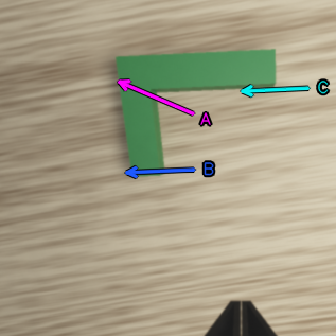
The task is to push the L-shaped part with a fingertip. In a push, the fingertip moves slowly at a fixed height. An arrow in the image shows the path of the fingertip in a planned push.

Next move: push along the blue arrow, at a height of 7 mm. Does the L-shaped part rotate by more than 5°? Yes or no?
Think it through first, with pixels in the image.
The push goes from [193, 169] to [127, 172].
In the image, it goes mostly left.
The center of mass is at [178, 95].
The push's line passes below the center of mass.
Pushing left, below the center of mass, turns it clockwise.
Answer: Yes
